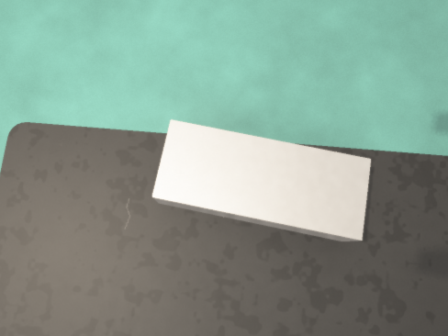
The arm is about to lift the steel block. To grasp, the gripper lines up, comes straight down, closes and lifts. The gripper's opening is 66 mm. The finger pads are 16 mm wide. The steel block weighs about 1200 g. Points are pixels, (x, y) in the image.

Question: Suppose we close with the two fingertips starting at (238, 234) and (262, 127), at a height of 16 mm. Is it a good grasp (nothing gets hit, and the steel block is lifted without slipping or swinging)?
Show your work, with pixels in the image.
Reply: Way in: clear.
The fingers overlap it by 11 mm from their tips.
Width at the pads: 46 mm
Once gripped, the pads press on it head-on.
Weight: about 1200 g
Center of mass: (258, 182), 5 mm horizontally from the middle of where it's gripped
The pads can hold that.
Answer: Yes.
